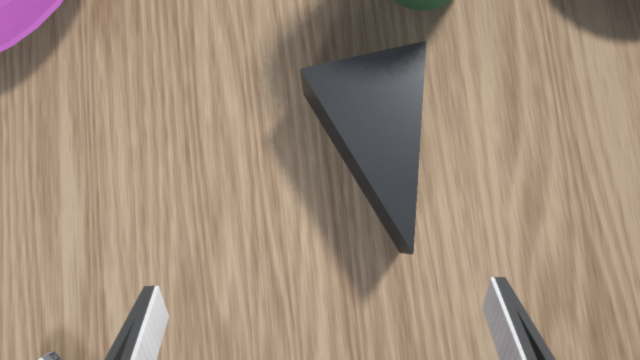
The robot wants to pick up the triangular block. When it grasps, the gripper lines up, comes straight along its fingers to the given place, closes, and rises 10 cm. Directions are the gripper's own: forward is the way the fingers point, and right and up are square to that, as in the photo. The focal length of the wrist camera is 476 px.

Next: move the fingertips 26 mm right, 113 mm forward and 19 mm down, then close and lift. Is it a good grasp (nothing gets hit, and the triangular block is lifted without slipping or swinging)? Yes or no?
Yes
